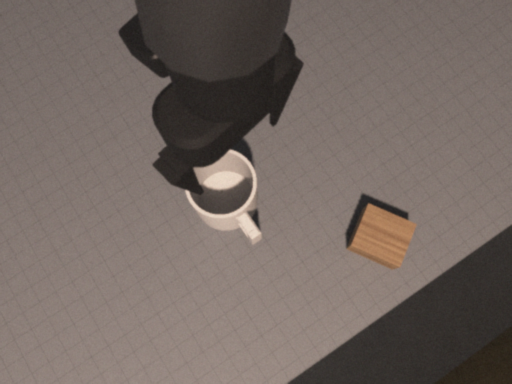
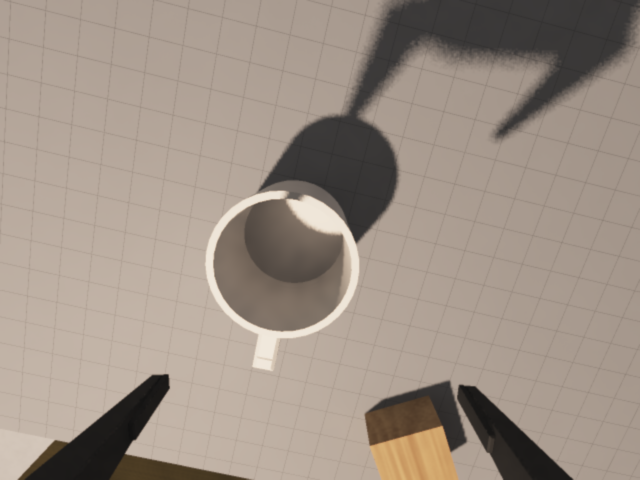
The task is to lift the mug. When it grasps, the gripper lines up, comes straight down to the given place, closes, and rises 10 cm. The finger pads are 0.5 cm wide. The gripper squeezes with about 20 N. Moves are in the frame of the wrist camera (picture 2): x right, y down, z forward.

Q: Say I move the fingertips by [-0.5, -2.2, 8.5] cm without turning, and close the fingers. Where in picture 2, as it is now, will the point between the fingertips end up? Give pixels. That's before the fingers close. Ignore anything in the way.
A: [306, 278]

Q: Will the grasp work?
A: No
